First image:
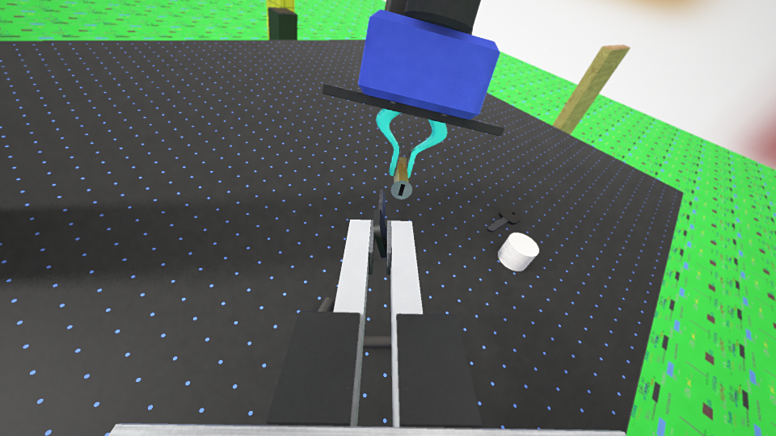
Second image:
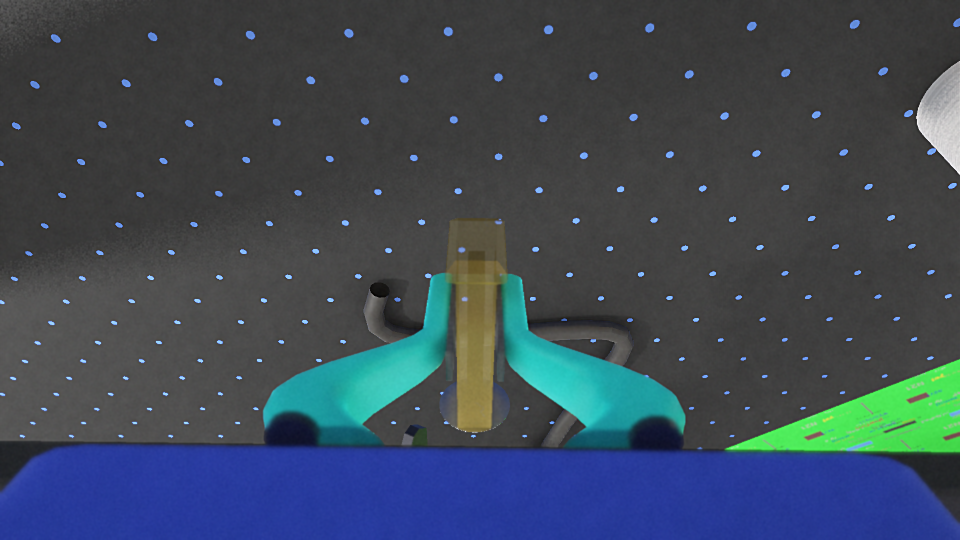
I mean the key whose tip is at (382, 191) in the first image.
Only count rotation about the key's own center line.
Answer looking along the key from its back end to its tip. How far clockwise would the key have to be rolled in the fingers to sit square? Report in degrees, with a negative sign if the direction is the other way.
14
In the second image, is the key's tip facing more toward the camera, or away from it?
Toward
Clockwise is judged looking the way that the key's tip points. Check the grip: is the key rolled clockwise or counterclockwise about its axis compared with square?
Counterclockwise
